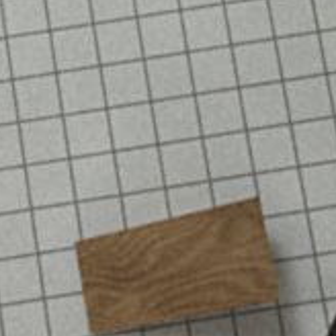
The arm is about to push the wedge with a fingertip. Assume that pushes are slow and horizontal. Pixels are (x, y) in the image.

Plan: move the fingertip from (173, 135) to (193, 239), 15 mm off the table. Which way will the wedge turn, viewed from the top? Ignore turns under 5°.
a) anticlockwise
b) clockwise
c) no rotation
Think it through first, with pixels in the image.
In the image, it goes mostly down.
The center of mass is at (195, 265).
The push's line passes through the center of mass.
Pushing down, through the center of mass, slides it with almost no turn.
Answer: c
